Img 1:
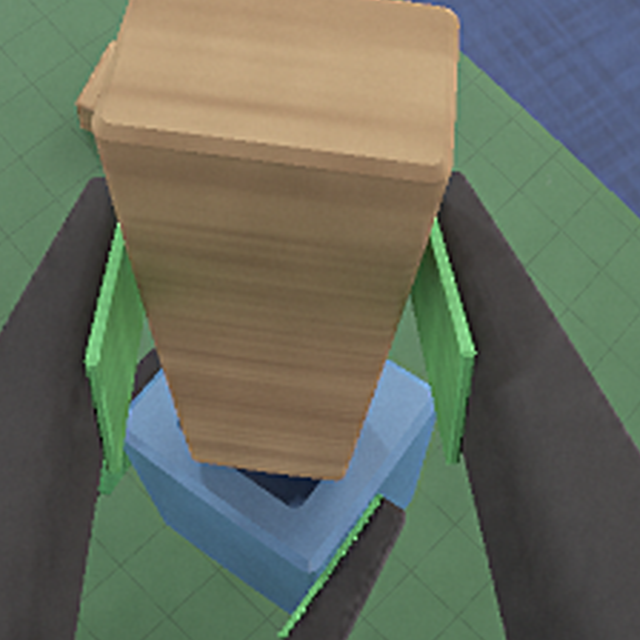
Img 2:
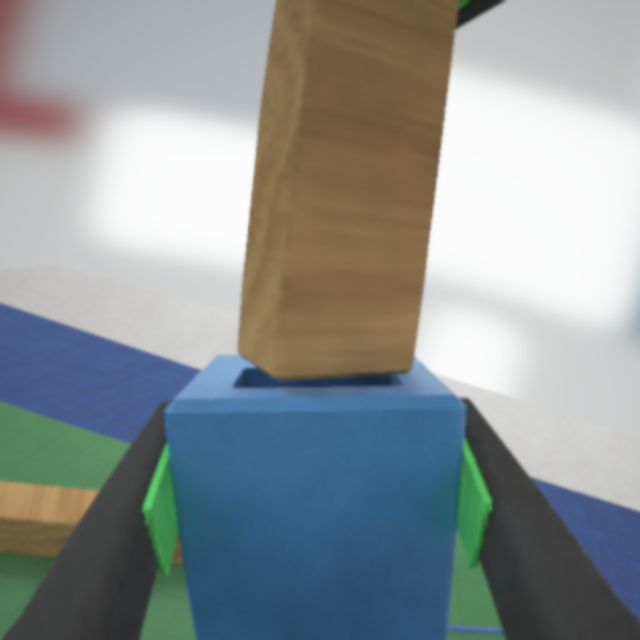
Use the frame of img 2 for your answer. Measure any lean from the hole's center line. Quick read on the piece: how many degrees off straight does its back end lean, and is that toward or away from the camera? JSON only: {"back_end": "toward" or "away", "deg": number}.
{"back_end": "toward", "deg": 3.1}
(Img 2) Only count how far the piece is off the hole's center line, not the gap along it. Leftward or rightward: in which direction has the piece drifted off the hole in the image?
Rightward
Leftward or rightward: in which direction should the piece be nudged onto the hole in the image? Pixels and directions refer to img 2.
Leftward
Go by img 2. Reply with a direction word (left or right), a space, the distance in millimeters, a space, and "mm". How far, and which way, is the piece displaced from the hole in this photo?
right 1.6 mm
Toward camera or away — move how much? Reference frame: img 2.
1.3 mm toward the camera.
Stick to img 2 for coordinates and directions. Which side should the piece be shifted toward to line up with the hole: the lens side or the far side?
the lens side
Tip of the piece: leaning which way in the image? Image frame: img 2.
Left
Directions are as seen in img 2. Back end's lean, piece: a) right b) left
a
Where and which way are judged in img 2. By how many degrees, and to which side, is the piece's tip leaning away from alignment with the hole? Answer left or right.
6.2 degrees, left
